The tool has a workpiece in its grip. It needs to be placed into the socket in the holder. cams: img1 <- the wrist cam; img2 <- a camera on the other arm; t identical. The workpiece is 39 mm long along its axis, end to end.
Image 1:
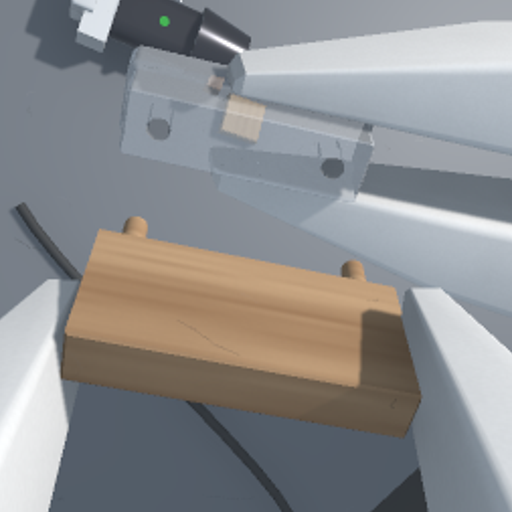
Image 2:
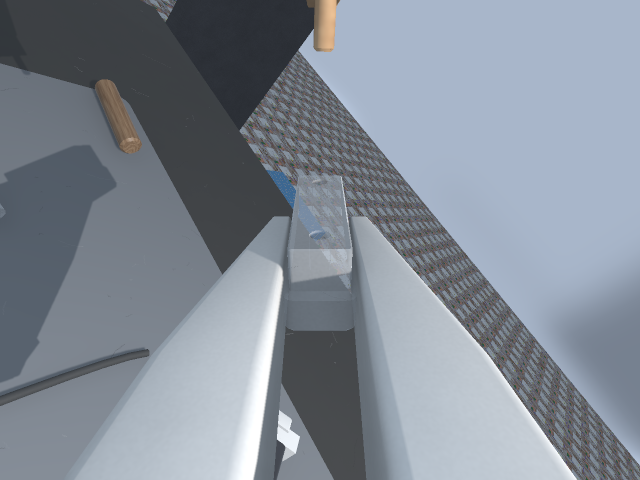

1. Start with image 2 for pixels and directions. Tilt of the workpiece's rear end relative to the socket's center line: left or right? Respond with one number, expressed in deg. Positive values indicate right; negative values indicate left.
3
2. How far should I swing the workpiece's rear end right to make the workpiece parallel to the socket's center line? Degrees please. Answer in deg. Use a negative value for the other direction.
-3
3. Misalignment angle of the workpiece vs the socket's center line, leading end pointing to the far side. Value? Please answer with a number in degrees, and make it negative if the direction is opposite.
-1
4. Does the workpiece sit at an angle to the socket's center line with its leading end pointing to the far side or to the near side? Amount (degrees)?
1° to the near side
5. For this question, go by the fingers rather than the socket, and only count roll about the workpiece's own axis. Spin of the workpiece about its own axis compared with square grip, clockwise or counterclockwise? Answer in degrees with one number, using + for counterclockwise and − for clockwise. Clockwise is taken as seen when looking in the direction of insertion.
-11
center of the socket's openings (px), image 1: (246, 149)
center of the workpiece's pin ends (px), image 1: (245, 247)
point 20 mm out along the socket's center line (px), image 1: (246, 193)
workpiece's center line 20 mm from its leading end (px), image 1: (244, 310)
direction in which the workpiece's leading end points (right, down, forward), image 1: [0.00, -0.56, 0.83]
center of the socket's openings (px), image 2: (320, 204)
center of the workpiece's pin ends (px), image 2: (321, 50)
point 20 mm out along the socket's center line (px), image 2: (320, 135)
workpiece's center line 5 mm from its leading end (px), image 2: (322, 26)
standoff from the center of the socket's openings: 41 mm
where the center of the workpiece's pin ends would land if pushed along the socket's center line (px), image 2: (321, 204)
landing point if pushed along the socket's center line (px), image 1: (245, 147)
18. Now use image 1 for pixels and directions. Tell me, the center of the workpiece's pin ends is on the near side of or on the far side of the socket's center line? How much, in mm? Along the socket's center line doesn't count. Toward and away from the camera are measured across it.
0 mm
